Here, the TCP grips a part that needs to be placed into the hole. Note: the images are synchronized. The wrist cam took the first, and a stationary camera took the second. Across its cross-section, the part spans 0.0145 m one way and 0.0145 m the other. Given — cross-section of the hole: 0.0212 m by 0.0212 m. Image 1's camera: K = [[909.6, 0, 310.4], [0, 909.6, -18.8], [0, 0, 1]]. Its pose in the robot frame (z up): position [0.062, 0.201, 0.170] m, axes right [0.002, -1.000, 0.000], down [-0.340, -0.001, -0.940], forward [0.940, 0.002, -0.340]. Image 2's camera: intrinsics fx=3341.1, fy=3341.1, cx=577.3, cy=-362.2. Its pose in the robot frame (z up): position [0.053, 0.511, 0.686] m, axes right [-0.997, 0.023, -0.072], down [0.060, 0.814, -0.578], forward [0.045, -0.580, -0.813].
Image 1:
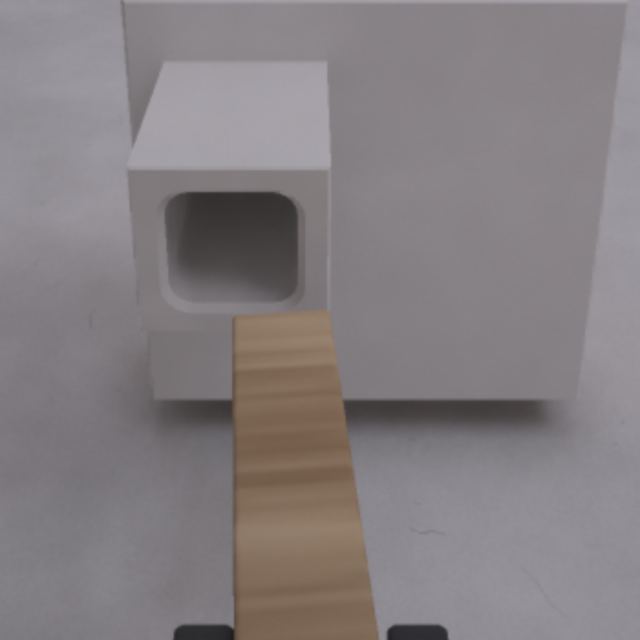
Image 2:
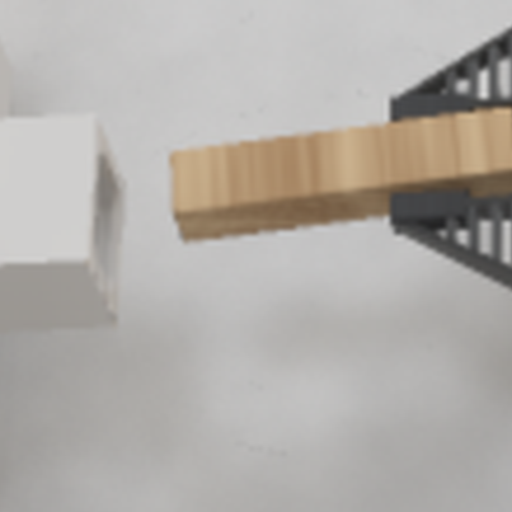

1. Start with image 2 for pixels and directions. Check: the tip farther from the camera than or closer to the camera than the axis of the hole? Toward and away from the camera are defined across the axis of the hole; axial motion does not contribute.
farther
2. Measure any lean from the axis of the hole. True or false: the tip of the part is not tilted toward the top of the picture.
True
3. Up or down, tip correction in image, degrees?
Up 4°
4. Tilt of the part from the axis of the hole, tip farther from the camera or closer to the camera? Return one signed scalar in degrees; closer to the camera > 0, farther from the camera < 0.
2
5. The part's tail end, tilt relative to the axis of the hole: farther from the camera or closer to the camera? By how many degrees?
2° farther
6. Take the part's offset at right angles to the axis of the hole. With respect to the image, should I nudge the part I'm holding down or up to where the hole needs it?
down
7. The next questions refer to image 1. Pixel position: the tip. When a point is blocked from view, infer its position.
(281, 348)
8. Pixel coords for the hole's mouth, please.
(231, 253)
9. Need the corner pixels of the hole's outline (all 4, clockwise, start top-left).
(161, 196), (297, 196), (298, 307), (169, 307)
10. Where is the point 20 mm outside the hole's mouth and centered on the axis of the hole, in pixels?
(219, 342)
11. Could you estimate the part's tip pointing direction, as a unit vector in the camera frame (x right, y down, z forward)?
[-0.08, -0.34, 0.94]
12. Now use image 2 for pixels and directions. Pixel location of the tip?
(176, 197)
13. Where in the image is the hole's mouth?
(107, 220)
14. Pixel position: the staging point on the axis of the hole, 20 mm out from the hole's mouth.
(206, 215)
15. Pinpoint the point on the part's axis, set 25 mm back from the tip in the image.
(297, 181)
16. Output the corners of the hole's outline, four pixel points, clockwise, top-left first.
(100, 148), (120, 195), (114, 291), (94, 246)
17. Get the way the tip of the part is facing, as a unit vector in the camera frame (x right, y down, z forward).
[-0.99, 0.13, -0.01]
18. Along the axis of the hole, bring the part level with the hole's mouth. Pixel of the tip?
(117, 200)
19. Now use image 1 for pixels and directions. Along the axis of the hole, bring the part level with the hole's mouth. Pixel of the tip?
(283, 294)
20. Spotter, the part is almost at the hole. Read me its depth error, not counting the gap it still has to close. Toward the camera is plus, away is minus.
-7.3 mm
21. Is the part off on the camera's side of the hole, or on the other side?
the other side
